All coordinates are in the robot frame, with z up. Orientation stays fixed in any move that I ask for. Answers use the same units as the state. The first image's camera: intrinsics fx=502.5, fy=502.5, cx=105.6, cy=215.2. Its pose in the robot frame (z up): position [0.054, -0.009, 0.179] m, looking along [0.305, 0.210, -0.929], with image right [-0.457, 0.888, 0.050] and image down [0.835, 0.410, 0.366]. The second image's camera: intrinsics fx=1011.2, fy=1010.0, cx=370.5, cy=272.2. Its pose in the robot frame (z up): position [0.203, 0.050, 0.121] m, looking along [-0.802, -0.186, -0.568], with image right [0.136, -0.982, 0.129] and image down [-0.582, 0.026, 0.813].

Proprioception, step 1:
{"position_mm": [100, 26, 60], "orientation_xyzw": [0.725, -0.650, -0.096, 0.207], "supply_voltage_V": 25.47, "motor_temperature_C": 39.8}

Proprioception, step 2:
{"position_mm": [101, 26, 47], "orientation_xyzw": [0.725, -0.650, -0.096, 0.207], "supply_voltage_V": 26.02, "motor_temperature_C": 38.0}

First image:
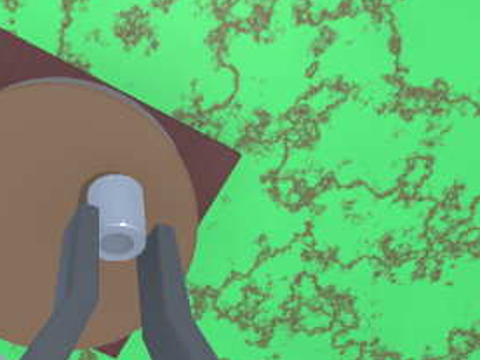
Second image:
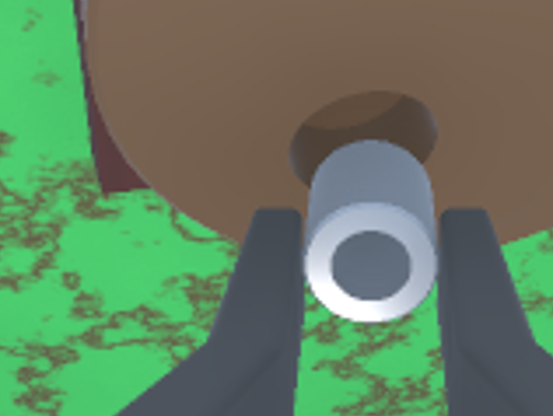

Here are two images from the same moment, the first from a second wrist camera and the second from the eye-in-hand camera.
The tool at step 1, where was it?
[100, 26, 60]
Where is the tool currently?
[101, 26, 47]
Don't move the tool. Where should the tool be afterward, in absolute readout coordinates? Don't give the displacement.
[101, 26, 47]
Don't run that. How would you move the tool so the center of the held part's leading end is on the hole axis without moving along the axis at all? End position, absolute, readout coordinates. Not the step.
[106, 27, 47]
